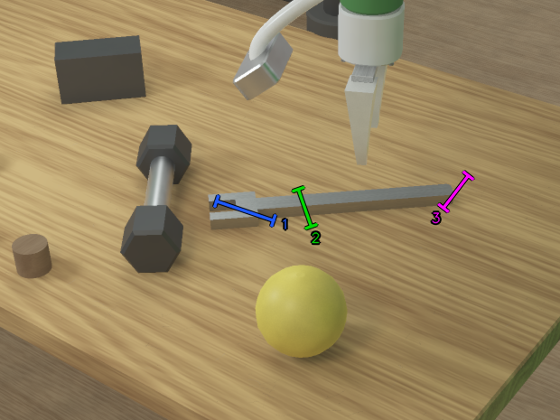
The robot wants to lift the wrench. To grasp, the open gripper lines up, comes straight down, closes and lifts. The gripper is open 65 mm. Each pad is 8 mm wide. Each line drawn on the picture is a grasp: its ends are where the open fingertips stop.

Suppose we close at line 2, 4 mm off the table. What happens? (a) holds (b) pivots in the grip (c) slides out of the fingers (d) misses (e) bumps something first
a
